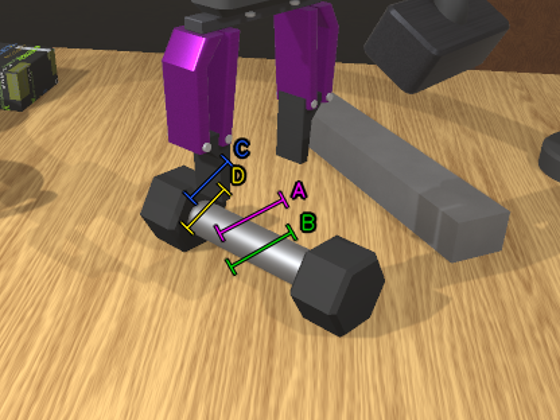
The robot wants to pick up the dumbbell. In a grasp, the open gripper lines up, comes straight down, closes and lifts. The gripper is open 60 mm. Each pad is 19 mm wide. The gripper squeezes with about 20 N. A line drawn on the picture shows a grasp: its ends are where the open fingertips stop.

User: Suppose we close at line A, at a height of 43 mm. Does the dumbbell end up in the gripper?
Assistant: No
